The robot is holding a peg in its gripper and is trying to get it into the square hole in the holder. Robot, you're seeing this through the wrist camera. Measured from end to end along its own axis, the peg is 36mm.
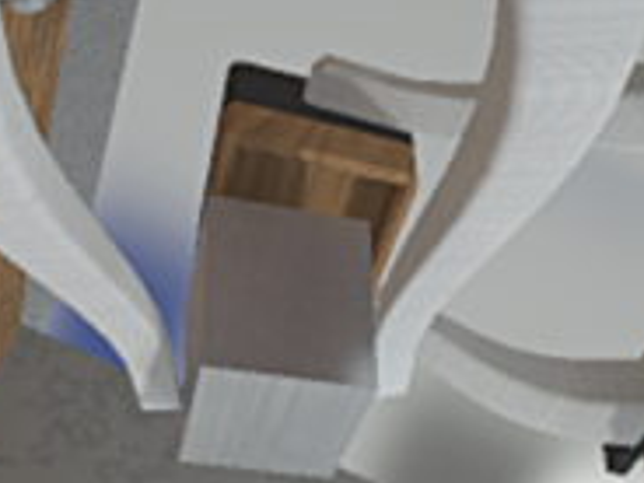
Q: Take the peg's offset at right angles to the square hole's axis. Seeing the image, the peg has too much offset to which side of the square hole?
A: The left
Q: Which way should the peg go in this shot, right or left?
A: It should go right.
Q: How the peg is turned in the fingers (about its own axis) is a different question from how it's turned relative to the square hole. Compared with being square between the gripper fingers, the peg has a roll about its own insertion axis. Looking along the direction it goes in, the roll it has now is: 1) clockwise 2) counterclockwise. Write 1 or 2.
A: 1
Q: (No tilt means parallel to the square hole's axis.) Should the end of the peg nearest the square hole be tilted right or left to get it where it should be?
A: right
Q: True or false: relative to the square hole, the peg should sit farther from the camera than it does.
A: False
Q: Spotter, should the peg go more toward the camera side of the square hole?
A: Yes
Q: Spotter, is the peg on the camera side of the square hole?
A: No
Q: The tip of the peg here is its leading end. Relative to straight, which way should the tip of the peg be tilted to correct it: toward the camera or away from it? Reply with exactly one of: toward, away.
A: away
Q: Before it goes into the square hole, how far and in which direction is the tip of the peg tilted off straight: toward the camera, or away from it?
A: 8.7° toward the camera
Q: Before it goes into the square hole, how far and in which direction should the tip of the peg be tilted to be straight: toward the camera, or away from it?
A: 8.7° away from the camera
